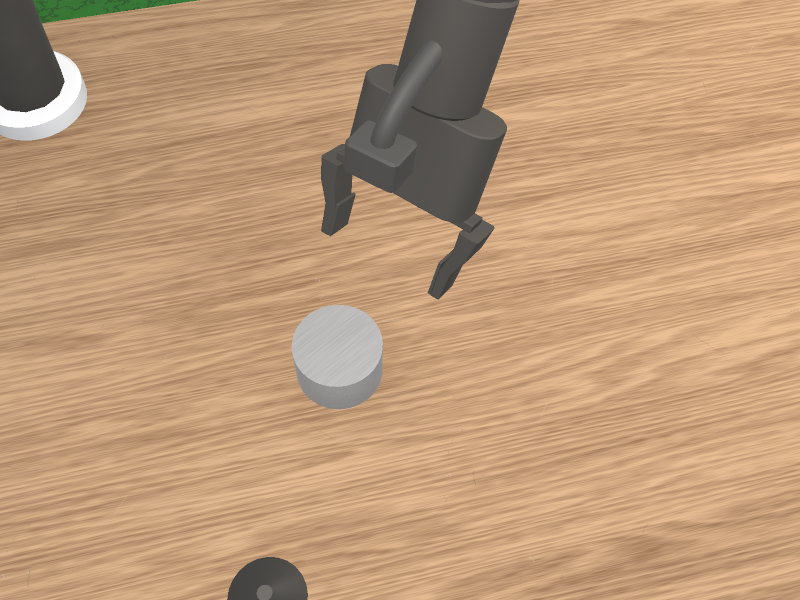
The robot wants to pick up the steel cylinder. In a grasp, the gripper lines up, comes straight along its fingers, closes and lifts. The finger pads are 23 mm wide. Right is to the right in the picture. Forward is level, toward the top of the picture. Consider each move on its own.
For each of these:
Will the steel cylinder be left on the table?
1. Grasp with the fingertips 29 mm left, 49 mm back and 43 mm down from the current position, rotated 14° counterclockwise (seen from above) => No.
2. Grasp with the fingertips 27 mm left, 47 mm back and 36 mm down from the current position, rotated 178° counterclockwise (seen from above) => No.
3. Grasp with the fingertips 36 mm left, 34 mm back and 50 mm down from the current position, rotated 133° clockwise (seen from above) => No.
